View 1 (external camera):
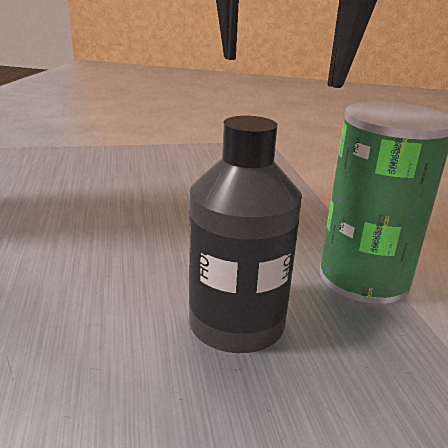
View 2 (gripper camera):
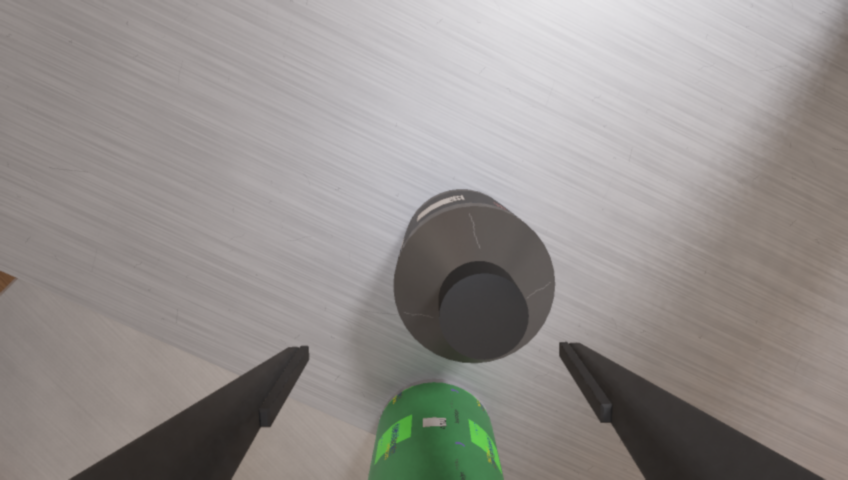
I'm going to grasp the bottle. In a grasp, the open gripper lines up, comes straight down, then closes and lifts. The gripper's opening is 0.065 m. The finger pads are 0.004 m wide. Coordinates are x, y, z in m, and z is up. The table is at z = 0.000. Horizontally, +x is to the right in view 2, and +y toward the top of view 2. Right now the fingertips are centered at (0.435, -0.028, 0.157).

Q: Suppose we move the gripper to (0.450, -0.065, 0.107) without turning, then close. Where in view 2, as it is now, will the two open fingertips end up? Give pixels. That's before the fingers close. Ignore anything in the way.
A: (383, 400) and (563, 398)

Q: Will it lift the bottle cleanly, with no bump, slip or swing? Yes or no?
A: No

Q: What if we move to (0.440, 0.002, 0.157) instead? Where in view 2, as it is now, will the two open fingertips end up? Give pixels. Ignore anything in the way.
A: (323, 240) and (580, 235)
